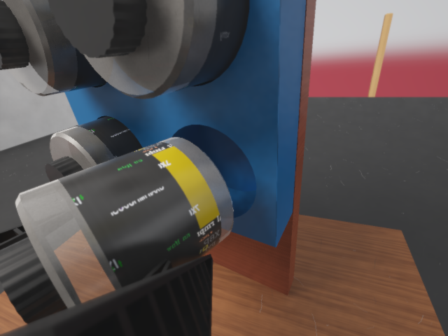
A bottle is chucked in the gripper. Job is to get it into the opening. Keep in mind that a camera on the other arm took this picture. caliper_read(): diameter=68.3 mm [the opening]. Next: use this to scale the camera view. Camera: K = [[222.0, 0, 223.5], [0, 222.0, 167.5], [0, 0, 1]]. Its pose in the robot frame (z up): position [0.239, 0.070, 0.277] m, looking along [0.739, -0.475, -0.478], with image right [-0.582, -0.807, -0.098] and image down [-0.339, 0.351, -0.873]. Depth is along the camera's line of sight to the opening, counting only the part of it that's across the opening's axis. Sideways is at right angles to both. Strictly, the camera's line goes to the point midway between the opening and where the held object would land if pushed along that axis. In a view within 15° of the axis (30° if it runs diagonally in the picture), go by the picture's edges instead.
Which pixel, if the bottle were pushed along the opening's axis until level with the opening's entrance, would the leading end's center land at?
(209, 176)

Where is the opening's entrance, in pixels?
(207, 175)

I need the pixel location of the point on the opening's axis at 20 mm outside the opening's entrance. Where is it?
(188, 192)

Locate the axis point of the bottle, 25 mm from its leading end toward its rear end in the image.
(158, 210)

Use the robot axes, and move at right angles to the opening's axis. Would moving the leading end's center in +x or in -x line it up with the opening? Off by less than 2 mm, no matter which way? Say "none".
none

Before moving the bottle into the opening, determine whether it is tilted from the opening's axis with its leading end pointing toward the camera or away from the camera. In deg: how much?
toward, 10°

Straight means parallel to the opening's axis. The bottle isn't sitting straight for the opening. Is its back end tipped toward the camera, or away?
Away

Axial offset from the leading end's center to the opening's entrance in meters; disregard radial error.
0.015 m

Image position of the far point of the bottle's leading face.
(179, 203)

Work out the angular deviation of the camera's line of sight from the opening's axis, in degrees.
48°

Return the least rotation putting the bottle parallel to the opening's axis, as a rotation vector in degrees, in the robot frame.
[-1, 0, 14]

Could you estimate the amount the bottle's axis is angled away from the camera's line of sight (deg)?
62°

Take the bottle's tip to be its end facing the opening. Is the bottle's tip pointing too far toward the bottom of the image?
Yes

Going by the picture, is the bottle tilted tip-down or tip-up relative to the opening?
tip-down

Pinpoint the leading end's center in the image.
(194, 189)

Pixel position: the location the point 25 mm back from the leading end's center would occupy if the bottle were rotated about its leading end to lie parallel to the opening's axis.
(165, 214)

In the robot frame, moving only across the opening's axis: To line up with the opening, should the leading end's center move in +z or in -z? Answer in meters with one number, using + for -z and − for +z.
-0.001

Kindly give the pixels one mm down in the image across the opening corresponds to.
1.5

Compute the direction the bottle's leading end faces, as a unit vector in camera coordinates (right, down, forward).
[0.70, -0.39, 0.60]
